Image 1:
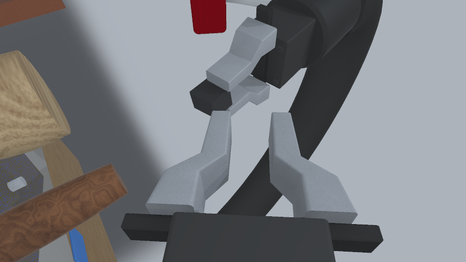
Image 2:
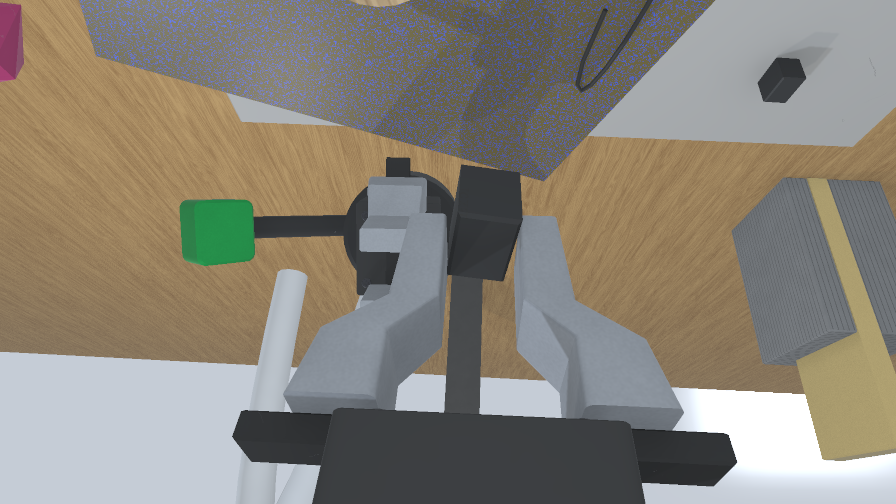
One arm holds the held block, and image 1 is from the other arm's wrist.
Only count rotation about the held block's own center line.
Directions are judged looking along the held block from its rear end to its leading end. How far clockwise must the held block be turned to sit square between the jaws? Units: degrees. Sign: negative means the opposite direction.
-8

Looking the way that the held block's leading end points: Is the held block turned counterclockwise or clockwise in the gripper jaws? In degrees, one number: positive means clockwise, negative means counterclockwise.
8

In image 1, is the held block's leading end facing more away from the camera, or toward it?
Toward

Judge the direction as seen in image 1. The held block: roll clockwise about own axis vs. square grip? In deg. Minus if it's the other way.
-8

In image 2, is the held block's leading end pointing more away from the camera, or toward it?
Away

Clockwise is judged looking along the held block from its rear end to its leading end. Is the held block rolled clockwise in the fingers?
Yes
